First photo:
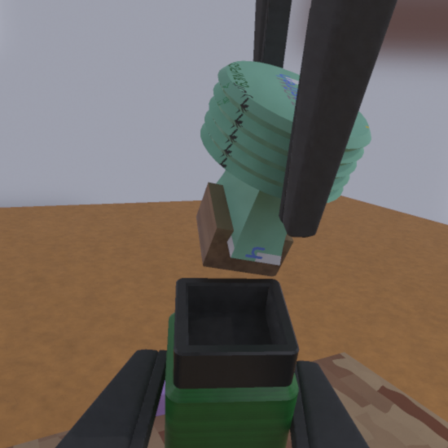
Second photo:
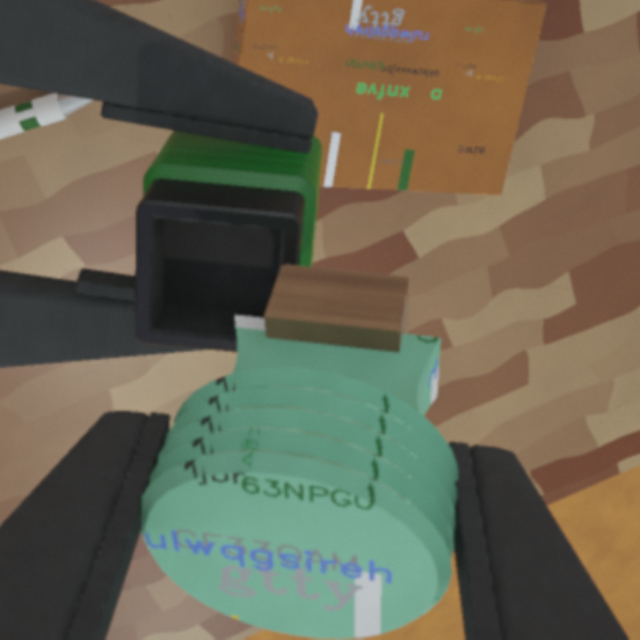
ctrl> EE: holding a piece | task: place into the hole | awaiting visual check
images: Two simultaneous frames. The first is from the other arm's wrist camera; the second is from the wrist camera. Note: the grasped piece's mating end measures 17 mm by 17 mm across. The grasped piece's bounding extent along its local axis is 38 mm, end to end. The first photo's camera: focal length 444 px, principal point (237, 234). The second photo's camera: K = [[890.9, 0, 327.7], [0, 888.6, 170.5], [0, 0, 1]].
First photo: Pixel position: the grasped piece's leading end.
(233, 247)
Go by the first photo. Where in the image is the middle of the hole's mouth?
(232, 311)
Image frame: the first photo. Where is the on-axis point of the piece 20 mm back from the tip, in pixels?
(264, 175)
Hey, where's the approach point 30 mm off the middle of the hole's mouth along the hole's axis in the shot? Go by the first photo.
(247, 170)
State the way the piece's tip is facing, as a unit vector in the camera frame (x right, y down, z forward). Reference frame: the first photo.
[-0.32, 0.76, 0.56]
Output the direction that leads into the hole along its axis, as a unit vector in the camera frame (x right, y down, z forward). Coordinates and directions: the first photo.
[-0.09, 0.86, 0.50]
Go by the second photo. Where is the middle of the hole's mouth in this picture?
(215, 282)
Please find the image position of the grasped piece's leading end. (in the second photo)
(346, 315)
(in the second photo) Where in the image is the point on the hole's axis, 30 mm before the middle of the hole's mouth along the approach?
(171, 410)
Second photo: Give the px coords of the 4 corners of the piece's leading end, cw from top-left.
(286, 264), (406, 276), (403, 364), (291, 351)
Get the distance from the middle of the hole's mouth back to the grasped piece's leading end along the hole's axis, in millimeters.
3
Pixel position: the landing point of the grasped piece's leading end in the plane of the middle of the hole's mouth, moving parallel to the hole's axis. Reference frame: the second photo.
(346, 304)
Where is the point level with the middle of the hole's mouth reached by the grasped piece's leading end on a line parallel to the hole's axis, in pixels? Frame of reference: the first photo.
(232, 258)
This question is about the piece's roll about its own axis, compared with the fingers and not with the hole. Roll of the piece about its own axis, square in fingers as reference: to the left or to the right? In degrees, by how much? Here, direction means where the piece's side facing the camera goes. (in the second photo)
6° left
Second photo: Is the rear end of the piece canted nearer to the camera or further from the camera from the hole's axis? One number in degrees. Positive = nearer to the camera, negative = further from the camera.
-14
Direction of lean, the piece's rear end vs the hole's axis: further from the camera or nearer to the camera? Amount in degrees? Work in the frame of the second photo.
14° further
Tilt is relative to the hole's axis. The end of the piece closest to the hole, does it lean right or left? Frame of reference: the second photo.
It leans right.
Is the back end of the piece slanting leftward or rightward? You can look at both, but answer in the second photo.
It slants leftward.
